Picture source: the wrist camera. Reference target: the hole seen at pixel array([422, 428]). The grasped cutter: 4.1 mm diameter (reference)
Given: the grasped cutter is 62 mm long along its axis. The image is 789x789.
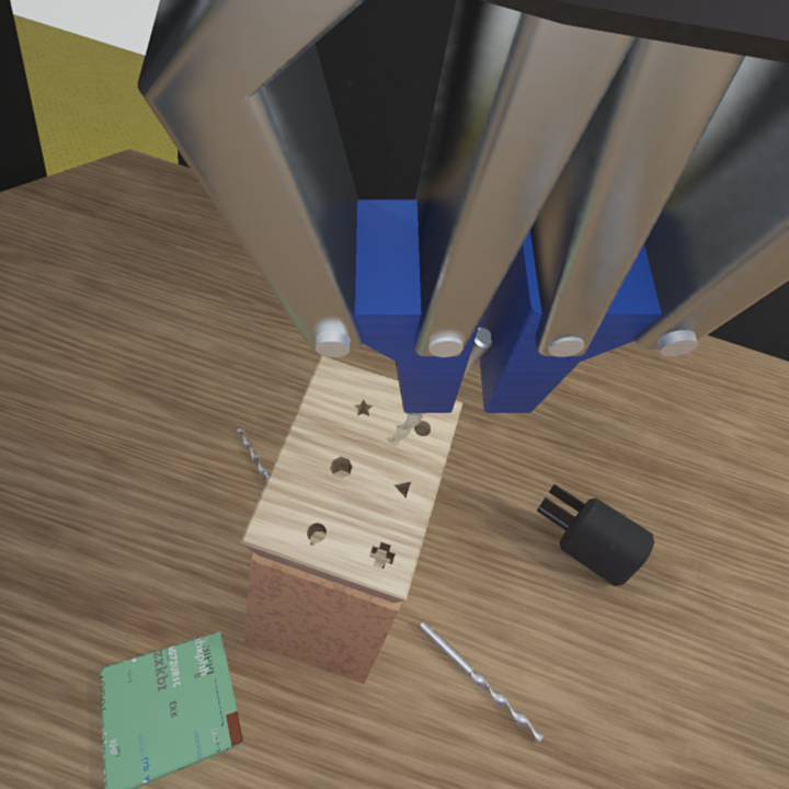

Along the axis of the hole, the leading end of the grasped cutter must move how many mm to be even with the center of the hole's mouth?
2 mm

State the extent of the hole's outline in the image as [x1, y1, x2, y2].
[414, 420, 430, 436]

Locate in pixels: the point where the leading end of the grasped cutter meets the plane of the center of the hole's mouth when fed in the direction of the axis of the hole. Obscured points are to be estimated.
[391, 444]

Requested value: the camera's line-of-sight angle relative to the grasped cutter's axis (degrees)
24 deg

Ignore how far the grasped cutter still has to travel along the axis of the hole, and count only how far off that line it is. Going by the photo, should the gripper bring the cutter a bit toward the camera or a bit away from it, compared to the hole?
A bit away from the camera, 8 mm.

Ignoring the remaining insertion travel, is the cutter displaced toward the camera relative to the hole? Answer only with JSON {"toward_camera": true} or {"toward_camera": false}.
{"toward_camera": true}

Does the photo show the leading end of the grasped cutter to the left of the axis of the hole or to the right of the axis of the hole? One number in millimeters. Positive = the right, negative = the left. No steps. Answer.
-7

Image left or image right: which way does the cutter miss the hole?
Image left

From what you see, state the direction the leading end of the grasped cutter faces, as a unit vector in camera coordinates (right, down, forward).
[-0.27, 0.38, 0.89]

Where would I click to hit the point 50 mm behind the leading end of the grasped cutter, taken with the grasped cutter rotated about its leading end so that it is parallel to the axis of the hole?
[414, 362]

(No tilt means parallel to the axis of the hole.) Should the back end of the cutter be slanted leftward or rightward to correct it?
It should be slanted leftward.

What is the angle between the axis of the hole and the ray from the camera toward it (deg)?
21 deg

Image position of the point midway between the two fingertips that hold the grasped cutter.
[465, 368]

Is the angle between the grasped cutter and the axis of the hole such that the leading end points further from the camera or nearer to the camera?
Nearer

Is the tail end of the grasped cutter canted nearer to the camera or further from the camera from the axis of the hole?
Further

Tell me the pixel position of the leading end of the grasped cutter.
[392, 441]
